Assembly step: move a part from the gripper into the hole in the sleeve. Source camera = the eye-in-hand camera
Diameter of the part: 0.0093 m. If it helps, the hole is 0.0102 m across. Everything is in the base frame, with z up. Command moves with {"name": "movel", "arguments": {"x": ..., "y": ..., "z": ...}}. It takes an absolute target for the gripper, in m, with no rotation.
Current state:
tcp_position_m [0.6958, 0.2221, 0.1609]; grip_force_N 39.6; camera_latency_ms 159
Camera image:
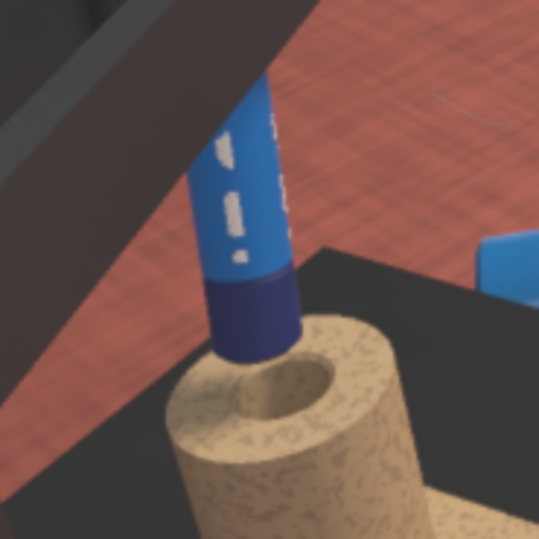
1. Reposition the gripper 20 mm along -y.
{"name": "movel", "arguments": {"x": 0.6958, "y": 0.2021, "z": 0.1609}}

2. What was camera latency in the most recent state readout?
159 ms

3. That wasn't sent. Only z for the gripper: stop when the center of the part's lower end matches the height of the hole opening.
{"name": "movel", "arguments": {"x": 0.6958, "y": 0.2221, "z": 0.1552}}
